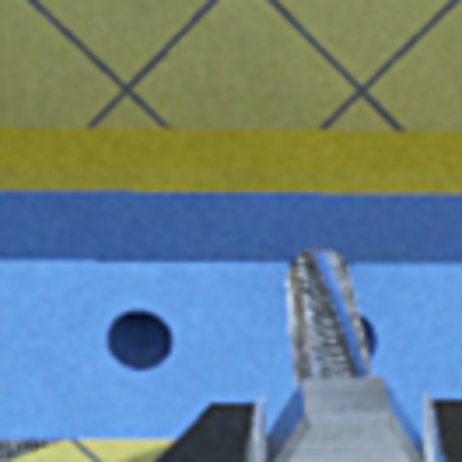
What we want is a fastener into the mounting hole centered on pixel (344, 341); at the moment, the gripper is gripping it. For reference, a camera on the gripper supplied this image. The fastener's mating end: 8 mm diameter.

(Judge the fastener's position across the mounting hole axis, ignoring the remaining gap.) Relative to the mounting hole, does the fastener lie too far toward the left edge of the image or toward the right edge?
It lies too far toward the left edge.
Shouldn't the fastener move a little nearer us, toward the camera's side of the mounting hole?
No
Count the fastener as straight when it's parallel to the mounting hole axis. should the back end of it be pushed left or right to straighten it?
left
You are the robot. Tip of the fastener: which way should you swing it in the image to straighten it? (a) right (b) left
a
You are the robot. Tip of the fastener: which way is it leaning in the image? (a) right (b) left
b
